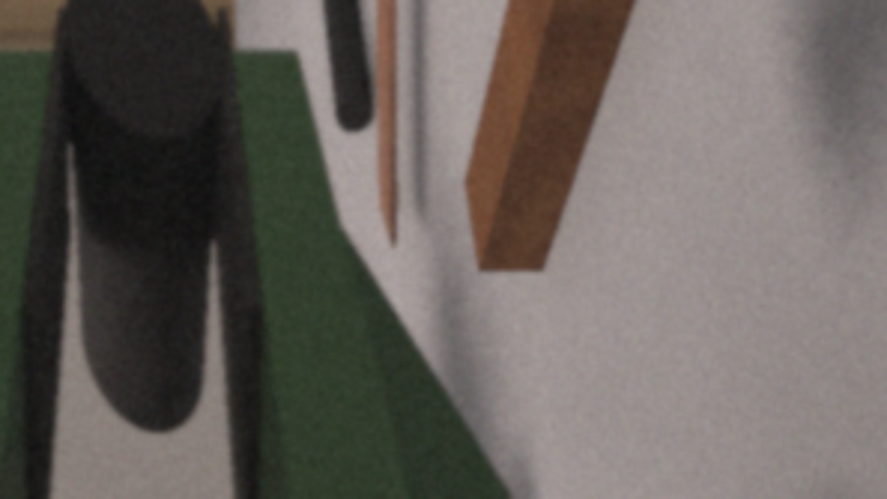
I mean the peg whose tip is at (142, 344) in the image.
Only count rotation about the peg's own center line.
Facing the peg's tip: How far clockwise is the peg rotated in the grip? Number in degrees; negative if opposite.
19
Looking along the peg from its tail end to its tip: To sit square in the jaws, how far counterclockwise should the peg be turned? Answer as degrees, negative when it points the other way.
-19
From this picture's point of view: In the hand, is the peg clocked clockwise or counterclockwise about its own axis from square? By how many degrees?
counterclockwise, 19°
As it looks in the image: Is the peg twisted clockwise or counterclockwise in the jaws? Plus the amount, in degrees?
counterclockwise, 19°
